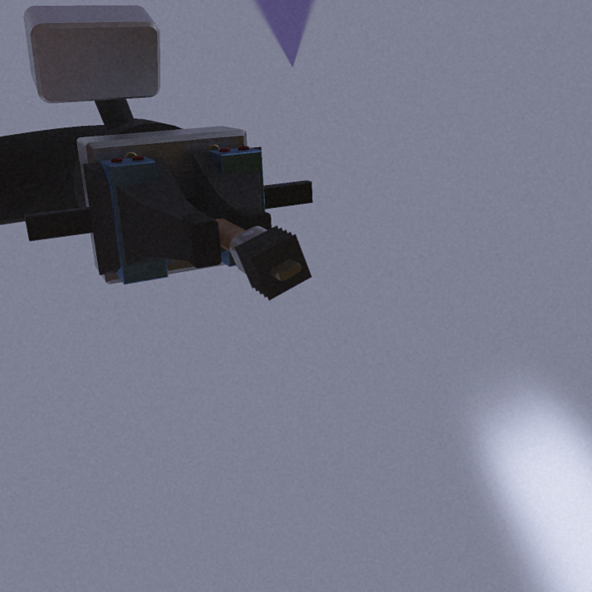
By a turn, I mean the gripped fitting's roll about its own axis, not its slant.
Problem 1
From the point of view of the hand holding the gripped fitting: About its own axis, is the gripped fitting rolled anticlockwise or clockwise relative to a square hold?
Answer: clockwise

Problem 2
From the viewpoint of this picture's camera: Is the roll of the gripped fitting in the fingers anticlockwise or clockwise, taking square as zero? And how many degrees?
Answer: anticlockwise, 19°

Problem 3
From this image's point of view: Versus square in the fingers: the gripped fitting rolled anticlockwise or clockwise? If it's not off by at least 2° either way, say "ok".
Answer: anticlockwise
